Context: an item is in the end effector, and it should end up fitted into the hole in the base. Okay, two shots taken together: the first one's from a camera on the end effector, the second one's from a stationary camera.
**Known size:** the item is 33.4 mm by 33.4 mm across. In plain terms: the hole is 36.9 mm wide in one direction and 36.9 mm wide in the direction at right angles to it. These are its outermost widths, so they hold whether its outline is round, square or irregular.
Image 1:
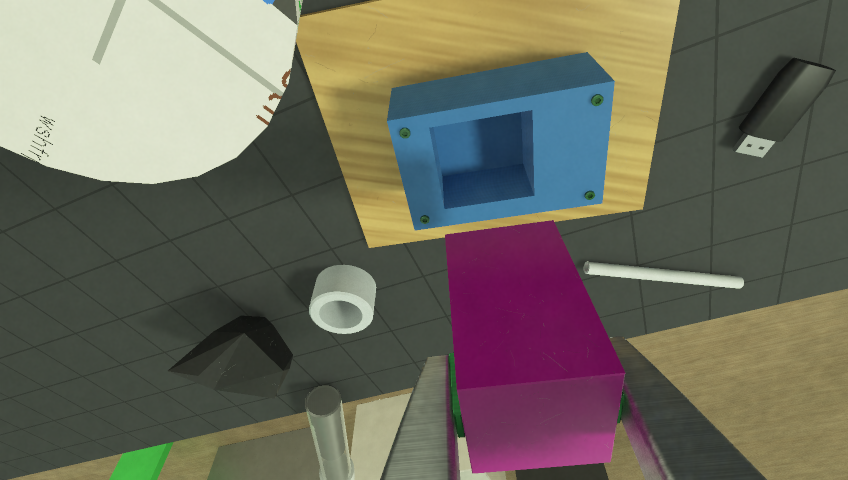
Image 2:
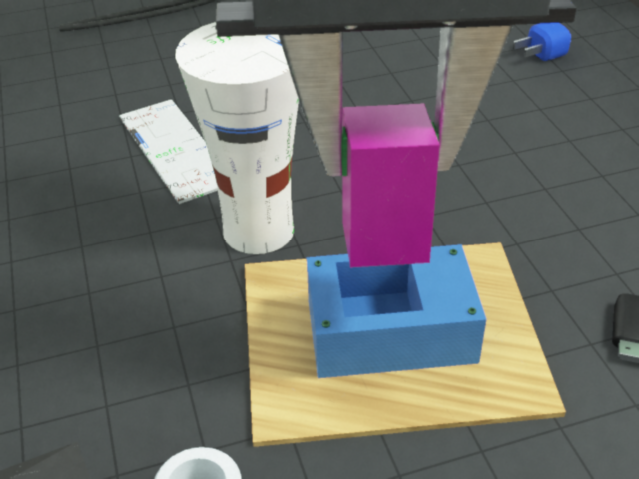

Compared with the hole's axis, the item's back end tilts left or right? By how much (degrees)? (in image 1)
Right, 1°
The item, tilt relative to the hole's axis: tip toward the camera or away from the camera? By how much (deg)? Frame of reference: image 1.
Away, 5°
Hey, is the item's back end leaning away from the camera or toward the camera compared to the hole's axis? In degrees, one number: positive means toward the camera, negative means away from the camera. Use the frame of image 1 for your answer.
+5
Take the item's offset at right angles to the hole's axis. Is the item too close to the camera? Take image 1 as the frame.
No.
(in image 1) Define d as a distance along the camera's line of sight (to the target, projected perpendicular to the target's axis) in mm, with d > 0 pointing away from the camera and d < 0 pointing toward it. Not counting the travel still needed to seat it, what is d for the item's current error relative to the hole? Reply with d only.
15.1
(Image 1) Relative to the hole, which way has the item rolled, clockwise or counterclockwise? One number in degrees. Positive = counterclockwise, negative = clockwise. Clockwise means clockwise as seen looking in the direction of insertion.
-1
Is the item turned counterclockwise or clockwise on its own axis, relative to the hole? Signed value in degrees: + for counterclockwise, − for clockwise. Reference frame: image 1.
-1
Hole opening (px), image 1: (484, 163)
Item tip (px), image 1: (501, 268)
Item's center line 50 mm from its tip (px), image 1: (533, 401)
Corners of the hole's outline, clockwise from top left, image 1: (429, 127), (532, 109), (534, 195), (444, 209)
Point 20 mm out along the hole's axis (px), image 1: (491, 193)
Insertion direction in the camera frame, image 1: [0.00, -0.64, 0.76]
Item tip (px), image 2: (384, 242)
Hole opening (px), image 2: (378, 286)
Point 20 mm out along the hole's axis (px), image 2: (379, 255)
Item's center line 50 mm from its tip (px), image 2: (389, 140)
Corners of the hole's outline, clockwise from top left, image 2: (336, 262), (409, 256), (423, 310), (344, 317)
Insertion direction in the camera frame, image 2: [0.02, 0.74, 0.67]
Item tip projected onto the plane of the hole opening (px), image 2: (382, 309)
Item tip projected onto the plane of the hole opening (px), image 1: (486, 196)
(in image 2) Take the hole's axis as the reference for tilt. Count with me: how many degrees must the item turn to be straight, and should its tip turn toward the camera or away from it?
5 degrees, away from the camera.
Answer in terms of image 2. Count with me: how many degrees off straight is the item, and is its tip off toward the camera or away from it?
5 degrees, toward the camera.
